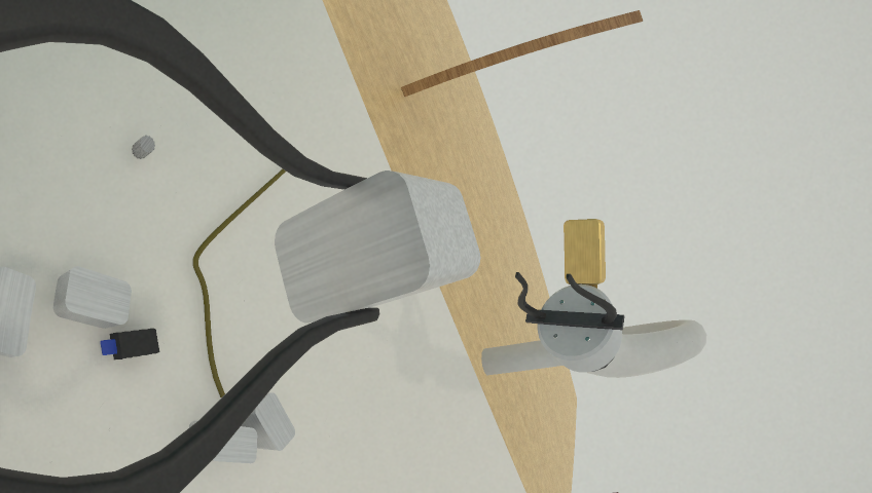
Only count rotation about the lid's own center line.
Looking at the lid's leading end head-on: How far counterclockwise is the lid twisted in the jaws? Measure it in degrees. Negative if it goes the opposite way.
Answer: -16

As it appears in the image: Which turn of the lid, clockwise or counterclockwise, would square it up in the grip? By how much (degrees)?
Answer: Clockwise, 16 degrees

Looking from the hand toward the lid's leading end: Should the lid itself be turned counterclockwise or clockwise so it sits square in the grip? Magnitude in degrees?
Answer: Clockwise, 16 degrees

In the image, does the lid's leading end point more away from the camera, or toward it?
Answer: Away

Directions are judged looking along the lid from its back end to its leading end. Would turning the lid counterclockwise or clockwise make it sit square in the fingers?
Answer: Clockwise
